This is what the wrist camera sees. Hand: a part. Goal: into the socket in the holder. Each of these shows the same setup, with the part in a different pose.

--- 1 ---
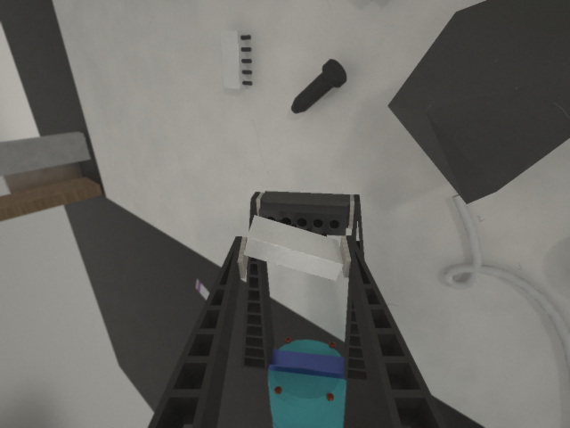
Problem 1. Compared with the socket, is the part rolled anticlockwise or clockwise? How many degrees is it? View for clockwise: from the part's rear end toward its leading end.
20° clockwise
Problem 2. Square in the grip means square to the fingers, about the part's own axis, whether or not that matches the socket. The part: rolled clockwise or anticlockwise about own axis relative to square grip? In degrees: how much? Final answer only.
20° clockwise
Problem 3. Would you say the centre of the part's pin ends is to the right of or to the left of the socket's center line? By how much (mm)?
4 mm left
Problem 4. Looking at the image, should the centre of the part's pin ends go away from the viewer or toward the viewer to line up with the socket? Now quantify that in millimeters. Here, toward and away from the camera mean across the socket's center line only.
2 mm toward
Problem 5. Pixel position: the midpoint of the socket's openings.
[301, 223]
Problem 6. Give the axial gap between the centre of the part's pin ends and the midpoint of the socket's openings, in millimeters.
3

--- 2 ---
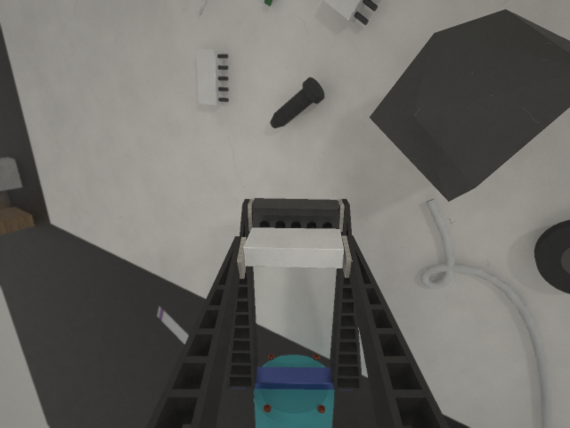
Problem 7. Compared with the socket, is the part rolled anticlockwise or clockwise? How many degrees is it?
2° anticlockwise
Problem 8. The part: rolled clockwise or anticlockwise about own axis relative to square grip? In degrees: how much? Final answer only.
0°
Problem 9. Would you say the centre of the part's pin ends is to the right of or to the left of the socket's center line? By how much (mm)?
0 mm
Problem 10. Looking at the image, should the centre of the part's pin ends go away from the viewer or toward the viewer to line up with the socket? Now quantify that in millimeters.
0 mm
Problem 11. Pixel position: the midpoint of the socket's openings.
[296, 226]
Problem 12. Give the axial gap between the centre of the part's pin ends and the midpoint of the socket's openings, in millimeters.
4

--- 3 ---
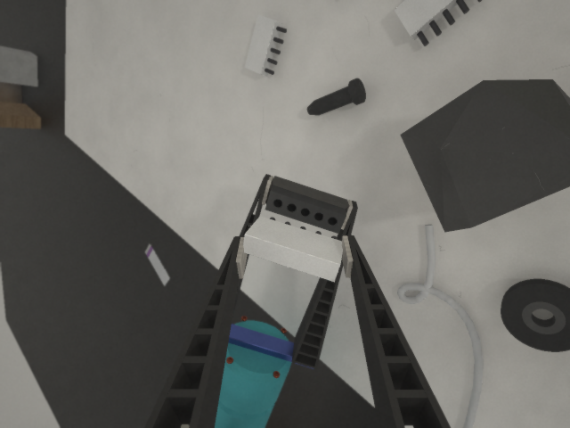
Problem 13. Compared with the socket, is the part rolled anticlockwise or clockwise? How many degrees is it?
5° anticlockwise
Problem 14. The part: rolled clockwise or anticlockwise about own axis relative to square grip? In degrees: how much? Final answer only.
14° clockwise
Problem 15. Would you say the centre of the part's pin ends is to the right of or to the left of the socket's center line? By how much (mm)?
0 mm
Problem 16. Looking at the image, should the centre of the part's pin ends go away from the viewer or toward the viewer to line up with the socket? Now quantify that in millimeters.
0 mm
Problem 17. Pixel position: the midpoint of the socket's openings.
[305, 212]
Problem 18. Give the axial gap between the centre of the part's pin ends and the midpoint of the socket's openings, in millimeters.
20

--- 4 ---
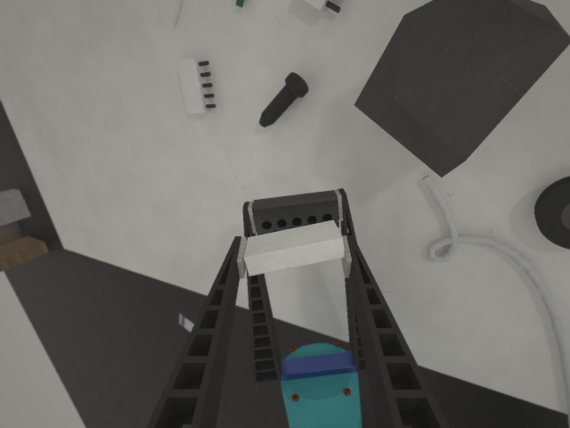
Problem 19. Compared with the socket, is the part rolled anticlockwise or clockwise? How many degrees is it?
5° anticlockwise
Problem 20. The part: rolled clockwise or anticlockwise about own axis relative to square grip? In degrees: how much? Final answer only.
11° anticlockwise
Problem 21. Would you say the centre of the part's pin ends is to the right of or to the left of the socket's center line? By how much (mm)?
3 mm left
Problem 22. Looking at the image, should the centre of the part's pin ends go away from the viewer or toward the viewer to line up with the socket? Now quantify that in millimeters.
0 mm
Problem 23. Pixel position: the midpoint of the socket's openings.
[297, 222]
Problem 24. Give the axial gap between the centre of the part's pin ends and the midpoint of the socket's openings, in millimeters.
9

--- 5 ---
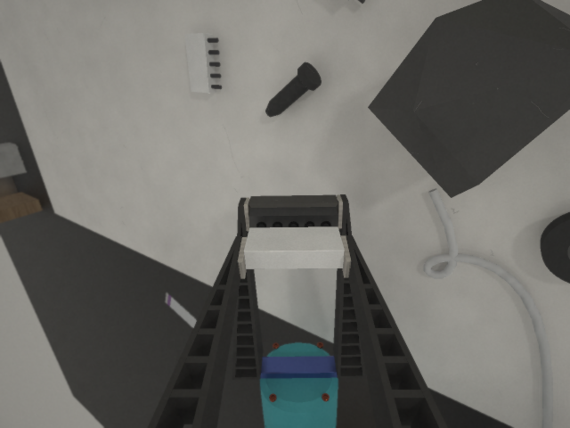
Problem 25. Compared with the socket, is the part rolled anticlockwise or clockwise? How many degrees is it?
0°
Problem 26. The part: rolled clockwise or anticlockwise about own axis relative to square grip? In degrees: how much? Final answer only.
0°
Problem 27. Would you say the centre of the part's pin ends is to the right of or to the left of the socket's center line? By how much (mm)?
0 mm
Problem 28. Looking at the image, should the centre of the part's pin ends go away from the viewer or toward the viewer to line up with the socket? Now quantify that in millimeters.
0 mm
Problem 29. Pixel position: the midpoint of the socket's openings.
[293, 226]
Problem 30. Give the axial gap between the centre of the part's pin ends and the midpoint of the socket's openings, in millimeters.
0

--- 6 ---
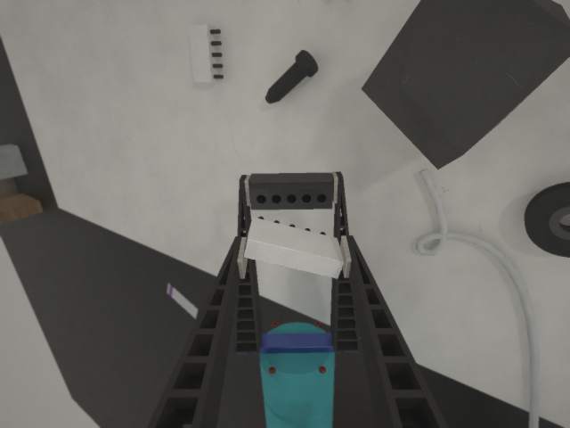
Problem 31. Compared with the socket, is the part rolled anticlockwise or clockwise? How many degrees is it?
17° clockwise
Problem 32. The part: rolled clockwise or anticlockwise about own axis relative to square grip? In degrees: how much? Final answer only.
17° clockwise
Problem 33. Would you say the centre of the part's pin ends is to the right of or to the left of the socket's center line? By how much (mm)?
0 mm
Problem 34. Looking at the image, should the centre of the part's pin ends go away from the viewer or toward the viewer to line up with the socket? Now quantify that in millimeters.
9 mm toward
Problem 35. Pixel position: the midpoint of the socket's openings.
[291, 199]
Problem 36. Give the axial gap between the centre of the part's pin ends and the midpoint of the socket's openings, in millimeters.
15

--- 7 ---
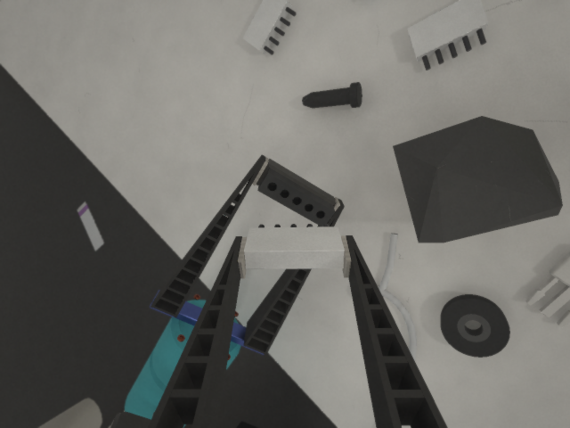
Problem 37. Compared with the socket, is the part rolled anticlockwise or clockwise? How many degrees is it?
33° anticlockwise
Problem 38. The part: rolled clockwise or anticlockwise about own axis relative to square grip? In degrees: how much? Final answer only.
0°
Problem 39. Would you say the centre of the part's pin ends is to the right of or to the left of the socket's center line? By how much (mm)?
3 mm left
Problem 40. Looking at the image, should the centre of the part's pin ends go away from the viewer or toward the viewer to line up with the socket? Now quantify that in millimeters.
4 mm toward
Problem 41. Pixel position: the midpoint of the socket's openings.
[297, 201]
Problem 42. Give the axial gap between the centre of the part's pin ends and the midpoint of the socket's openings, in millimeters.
23

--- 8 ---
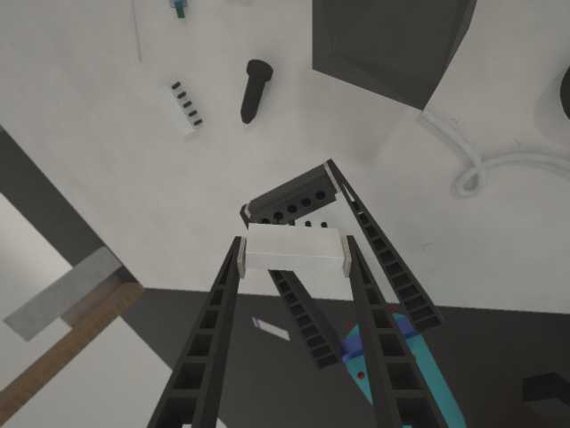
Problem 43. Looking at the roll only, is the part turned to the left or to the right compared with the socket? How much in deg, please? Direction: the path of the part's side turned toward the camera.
34° right
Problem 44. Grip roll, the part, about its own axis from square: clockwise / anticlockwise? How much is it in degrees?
7° clockwise
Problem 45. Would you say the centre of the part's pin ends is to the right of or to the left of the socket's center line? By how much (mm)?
0 mm
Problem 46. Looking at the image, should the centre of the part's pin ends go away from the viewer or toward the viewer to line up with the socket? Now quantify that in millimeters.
4 mm toward
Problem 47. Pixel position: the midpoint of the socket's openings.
[292, 209]
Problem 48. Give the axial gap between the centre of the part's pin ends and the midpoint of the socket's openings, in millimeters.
7
